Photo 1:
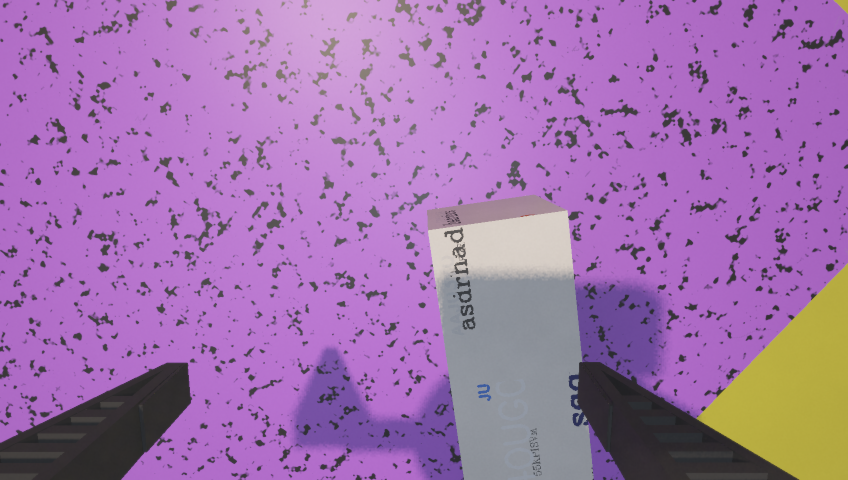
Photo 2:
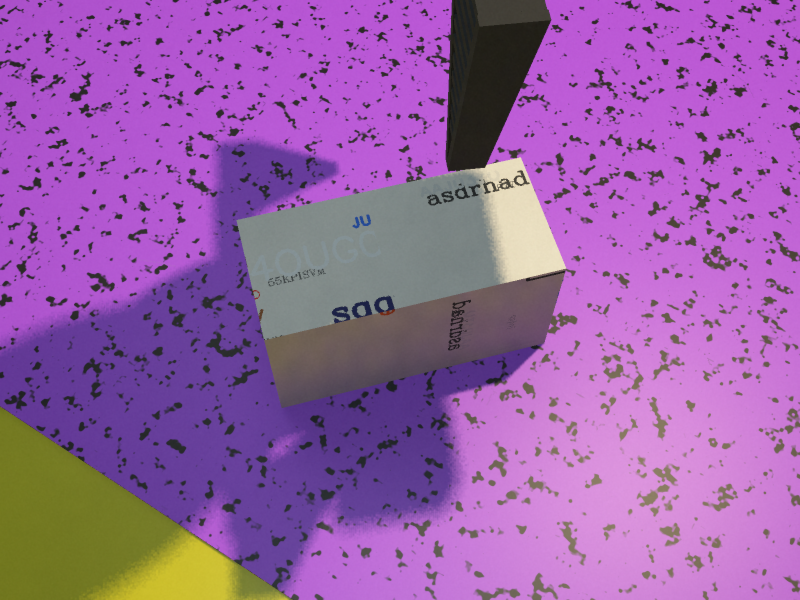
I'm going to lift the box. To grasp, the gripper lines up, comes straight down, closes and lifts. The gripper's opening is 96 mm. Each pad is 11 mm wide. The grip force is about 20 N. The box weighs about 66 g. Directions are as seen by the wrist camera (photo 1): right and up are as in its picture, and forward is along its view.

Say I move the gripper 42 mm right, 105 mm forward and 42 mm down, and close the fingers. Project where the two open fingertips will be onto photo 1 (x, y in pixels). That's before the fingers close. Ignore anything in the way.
(386, 414) and (604, 414)

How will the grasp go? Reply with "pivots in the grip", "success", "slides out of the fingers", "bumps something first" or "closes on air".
success
